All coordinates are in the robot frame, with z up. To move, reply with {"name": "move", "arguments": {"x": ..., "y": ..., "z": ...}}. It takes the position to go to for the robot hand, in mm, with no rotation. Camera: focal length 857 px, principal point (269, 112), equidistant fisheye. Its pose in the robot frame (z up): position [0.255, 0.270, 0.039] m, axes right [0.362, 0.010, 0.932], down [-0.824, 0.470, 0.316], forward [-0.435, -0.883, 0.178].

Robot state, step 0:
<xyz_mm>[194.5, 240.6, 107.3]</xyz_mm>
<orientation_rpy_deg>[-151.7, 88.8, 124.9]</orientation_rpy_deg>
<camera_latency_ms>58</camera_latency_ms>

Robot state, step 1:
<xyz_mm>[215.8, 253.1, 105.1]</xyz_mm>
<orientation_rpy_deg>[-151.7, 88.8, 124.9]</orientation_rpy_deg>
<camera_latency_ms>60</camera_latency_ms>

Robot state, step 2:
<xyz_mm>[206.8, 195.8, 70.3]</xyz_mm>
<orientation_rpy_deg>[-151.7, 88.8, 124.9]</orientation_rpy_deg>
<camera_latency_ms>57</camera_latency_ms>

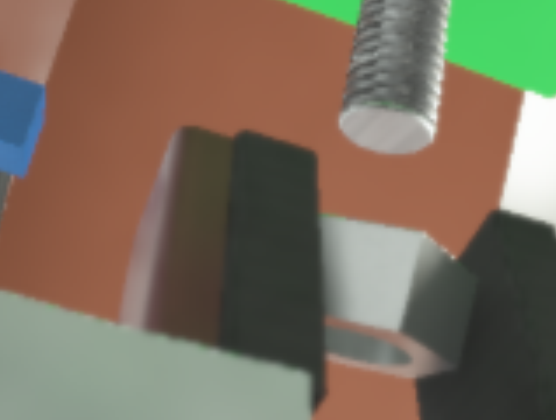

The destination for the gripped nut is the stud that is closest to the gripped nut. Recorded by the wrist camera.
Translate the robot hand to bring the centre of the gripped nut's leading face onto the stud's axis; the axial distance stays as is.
{"name": "move", "arguments": {"x": 203.7, "y": 193.6, "z": 70.5}}

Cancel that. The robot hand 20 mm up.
{"name": "move", "arguments": {"x": 206.8, "y": 195.8, "z": 90.3}}
